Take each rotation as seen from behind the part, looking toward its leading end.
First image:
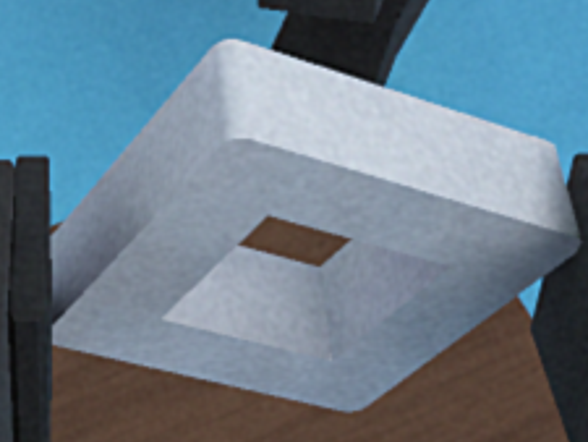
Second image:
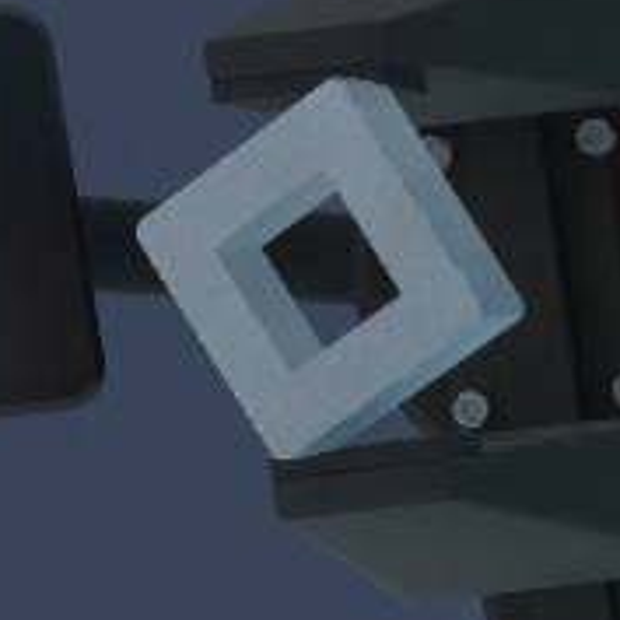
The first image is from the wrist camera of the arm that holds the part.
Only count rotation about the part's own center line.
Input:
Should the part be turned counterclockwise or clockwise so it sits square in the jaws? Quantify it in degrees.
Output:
26.0° counterclockwise
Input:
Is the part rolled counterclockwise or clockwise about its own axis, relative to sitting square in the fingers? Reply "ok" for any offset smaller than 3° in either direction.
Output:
Clockwise
